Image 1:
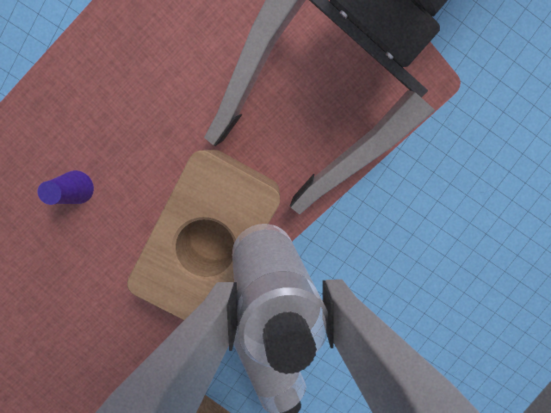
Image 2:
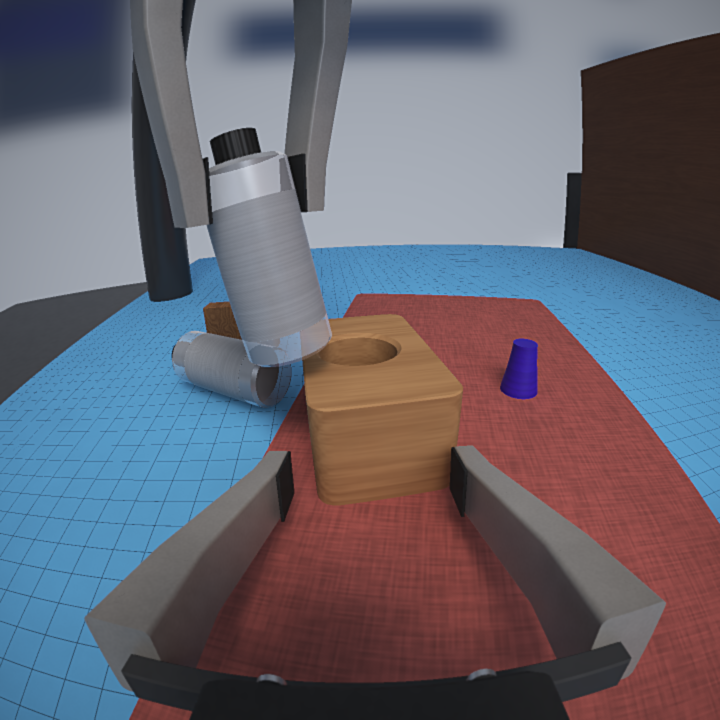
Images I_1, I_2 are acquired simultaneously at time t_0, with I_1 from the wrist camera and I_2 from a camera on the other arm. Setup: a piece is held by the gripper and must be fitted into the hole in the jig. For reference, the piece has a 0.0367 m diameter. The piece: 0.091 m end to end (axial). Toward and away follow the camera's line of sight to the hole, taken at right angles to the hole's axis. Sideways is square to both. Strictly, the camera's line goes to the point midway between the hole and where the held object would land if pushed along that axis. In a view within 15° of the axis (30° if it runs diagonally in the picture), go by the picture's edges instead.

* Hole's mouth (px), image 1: [204, 249]
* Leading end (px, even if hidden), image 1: [262, 251]
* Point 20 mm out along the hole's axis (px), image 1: [197, 259]
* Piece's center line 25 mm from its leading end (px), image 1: [268, 270]
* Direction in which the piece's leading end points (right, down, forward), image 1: [-0.15, -0.28, 0.95]
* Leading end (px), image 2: [291, 349]
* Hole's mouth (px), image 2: [358, 347]
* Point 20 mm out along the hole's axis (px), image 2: [356, 307]
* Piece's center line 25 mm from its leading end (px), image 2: [274, 293]
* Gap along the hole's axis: 10 mm
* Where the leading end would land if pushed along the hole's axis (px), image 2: [293, 371]
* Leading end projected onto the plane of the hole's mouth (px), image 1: [263, 246]
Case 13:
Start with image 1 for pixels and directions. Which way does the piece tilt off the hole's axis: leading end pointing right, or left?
Left
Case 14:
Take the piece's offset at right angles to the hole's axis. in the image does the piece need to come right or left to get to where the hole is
left
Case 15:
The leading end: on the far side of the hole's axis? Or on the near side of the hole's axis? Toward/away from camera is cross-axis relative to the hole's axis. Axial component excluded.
Near side
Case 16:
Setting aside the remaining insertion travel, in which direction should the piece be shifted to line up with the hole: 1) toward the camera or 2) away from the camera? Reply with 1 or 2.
2
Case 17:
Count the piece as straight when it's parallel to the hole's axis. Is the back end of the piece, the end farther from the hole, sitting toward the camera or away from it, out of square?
Away from it
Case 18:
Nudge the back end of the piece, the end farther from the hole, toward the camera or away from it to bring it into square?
Toward the camera
